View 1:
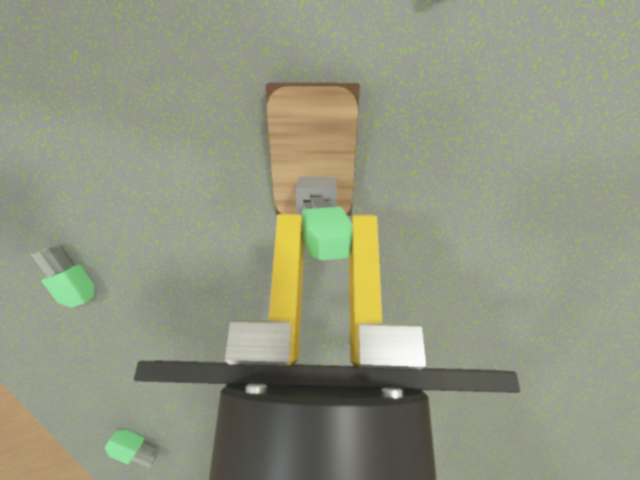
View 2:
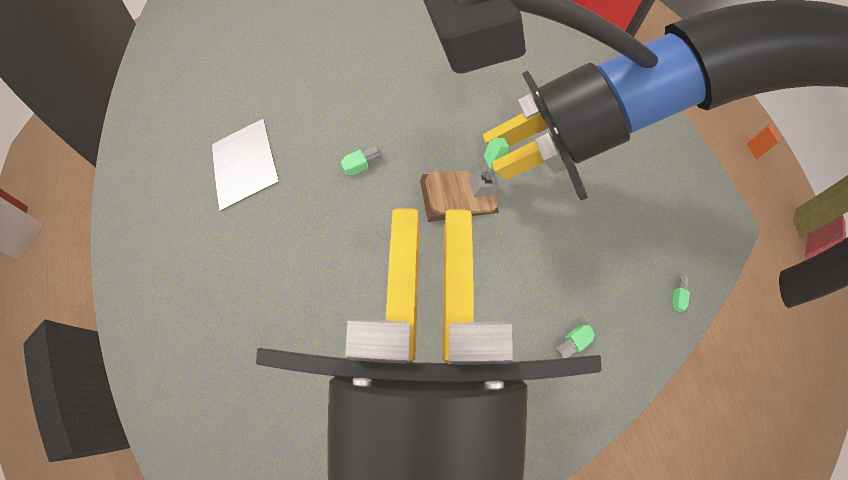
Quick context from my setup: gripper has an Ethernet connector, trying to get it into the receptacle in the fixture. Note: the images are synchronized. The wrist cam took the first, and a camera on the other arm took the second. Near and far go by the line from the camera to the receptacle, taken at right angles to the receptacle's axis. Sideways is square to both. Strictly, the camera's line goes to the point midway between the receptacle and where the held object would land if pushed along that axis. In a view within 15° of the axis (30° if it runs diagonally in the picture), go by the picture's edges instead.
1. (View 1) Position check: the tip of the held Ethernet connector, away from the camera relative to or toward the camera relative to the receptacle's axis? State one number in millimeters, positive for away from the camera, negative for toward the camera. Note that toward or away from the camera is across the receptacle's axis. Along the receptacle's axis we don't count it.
-0.7
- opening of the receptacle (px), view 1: (316, 206)
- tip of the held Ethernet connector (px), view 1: (316, 208)
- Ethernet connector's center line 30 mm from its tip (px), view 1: (330, 239)
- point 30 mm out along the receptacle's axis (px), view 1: (312, 239)
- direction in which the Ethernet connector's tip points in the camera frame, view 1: [-0.18, -0.48, 0.86]
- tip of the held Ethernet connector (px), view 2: (488, 175)
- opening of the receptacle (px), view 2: (487, 177)
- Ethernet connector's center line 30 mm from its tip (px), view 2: (499, 148)
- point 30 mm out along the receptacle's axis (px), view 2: (501, 157)
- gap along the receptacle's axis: 3.4 mm
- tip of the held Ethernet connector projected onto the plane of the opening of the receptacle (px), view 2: (486, 177)
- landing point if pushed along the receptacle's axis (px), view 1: (316, 205)
